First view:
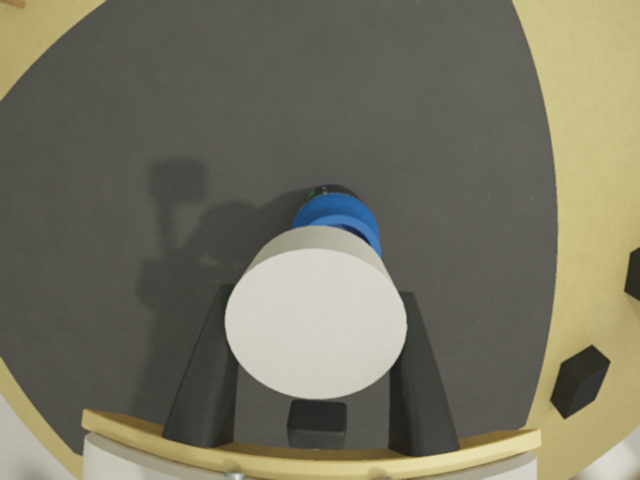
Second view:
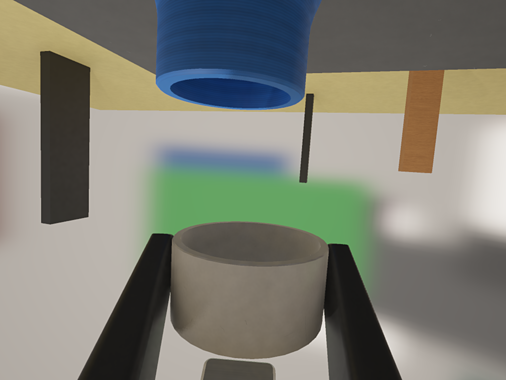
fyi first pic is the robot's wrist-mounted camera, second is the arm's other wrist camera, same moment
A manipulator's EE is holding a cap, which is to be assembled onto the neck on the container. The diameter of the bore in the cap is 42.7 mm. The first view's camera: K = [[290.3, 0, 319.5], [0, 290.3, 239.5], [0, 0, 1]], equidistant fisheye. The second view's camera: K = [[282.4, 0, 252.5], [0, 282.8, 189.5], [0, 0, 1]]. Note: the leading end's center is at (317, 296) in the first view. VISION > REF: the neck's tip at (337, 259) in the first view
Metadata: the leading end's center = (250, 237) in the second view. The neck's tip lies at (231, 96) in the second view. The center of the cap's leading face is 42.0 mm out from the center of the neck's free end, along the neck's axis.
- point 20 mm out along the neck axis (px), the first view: (339, 276)
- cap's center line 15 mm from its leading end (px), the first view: (316, 320)
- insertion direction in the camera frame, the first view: [0.01, -0.28, 0.96]
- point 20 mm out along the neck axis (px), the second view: (227, 165)
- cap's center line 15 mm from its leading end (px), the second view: (248, 283)
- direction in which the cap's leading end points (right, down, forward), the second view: [0.06, -0.99, -0.10]
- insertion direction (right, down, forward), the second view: [0.06, -0.99, -0.09]
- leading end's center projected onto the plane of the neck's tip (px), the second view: (259, 100)
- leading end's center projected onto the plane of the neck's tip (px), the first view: (319, 254)
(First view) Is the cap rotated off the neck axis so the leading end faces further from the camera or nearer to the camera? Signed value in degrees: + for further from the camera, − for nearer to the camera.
0.4
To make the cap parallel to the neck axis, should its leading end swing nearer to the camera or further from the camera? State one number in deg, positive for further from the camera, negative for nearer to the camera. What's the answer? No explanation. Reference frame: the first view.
-0.4
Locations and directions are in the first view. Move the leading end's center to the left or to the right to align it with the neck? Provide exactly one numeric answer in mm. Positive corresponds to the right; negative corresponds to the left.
8.1
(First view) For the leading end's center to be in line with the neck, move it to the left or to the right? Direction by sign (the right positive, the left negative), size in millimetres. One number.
8.1
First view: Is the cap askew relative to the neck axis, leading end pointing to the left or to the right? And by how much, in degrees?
right, 0.3°
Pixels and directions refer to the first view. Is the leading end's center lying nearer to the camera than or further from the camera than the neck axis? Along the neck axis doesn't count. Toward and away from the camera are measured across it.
nearer
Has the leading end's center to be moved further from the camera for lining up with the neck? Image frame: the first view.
yes
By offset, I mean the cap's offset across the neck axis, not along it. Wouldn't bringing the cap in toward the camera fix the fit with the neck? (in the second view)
Yes
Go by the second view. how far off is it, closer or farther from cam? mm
farther, 2.2 mm
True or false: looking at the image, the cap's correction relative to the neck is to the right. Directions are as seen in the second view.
False
